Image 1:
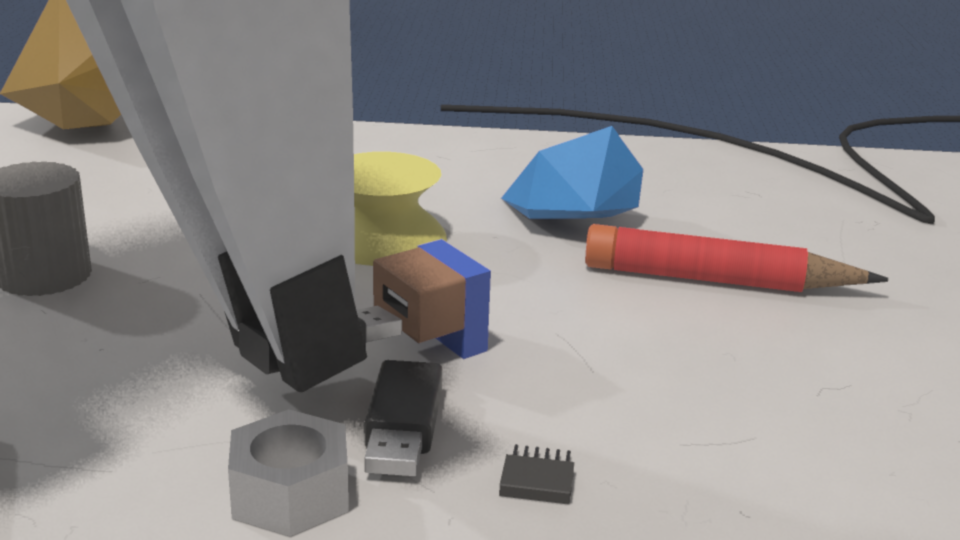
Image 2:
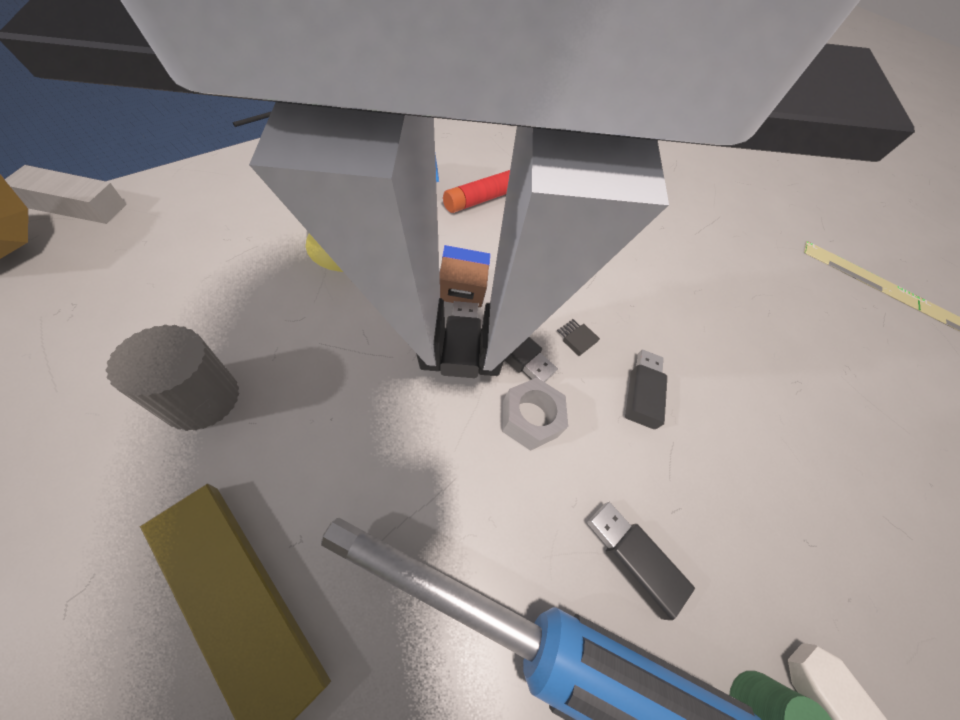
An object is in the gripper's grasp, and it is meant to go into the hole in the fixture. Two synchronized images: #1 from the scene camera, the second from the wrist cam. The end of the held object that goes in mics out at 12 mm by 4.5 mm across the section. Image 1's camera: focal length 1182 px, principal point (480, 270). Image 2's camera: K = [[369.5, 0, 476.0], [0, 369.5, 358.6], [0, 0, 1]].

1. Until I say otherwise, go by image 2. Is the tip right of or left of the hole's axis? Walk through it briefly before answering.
Tip at (465, 305), hole at (460, 294)
Gap along the axis ≈ 3.8 mm
Pushed straight in, it lands at (466, 299)
Its miss has a component of 6.4 px right
Scale that way ≈ 2.04 px/mm
Offset = 6.4 / 2.04 = 3.1 mm
Answer: Right
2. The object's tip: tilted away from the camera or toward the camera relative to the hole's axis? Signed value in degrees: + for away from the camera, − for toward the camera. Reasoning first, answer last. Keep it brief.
If it were straight, the object would be seen about 50° from end-on
It's seen about 44° from end-on
Its back end leans 50 - 44 = 6° toward the camera, so its tip points away from the camera
Answer: 6
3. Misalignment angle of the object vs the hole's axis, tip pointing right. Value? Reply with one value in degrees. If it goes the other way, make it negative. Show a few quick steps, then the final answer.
Tip at (465, 305)
30 mm back along its center line: (461, 352)
If it were straight, that would be at (459, 356)
The difference has a component of 1.3 px right
At about 2.25 px/mm, that's 1.3 / 2.25 = 0.6 mm
Its back end leans asin(0.6 / 30) = 1° that way, so its tip points left
Answer: -1
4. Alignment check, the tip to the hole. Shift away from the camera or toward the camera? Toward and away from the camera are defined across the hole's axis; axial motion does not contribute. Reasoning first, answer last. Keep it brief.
Image 2: tip at (465, 305), hole at (460, 294)
Image 1: tip at (389, 320), hole at (395, 301)
Let g be the gap along the axis, d the offset away from image 2's camera, and s the offset to the right in image 2
s ≈ 3.1 mm
In image 2 it looks 5.0 mm out along the axis: 0.74 g + 0.67 d - 0.01 s = 5.0
In image 1 it looks 4.4 mm across the axis (down is positive): 0.87 d + 0.5 s = 4.4
Solving: g = 3.8 mm, d = 3.3 mm
Answer: Toward
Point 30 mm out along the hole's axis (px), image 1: (295, 330)
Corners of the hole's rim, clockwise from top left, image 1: (382, 283), (408, 301), (407, 319), (382, 300)
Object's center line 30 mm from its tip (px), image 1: (289, 340)
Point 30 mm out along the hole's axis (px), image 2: (453, 344)
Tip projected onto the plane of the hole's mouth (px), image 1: (401, 316)
